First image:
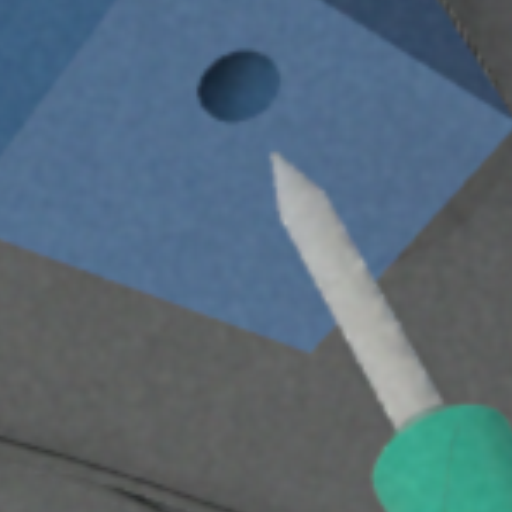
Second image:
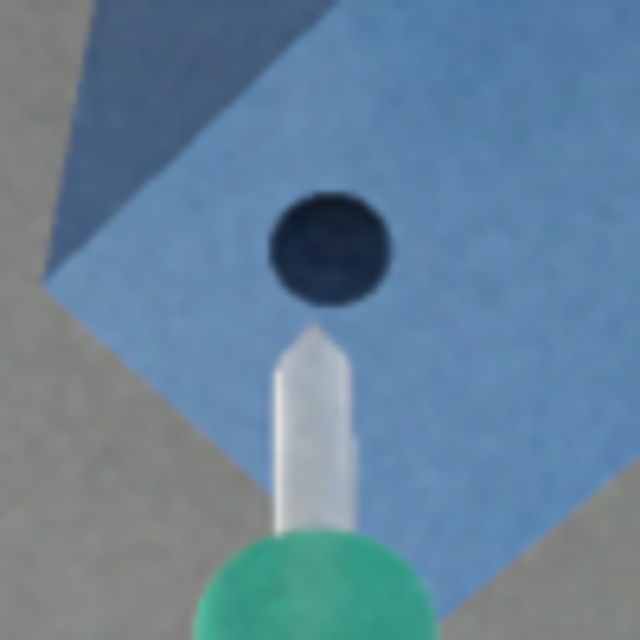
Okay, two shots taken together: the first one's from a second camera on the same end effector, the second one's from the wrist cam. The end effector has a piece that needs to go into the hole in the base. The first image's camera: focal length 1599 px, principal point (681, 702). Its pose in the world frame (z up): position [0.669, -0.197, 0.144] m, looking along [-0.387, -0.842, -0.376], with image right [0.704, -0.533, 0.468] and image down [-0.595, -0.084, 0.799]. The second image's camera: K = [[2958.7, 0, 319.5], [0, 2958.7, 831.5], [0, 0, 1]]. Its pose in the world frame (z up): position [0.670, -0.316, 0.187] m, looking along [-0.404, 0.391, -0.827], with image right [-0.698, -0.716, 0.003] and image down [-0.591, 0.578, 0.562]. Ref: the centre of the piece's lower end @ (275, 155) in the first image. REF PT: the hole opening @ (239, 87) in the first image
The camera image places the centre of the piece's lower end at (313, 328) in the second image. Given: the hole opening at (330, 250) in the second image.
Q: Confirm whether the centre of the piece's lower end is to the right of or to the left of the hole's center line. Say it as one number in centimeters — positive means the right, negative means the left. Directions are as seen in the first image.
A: 0.0

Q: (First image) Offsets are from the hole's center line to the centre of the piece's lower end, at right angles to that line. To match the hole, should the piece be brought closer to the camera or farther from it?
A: Farther

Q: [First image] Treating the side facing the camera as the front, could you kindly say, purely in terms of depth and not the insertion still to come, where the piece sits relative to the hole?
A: In front of it
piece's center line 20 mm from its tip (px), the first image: (387, 358)
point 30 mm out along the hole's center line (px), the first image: (403, 382)
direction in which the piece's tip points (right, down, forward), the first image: [-0.47, -0.80, 0.37]
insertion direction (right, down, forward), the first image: [-0.47, -0.80, 0.38]
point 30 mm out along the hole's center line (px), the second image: (334, 537)
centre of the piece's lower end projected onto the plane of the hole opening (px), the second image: (313, 258)
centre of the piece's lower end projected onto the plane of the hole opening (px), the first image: (232, 78)
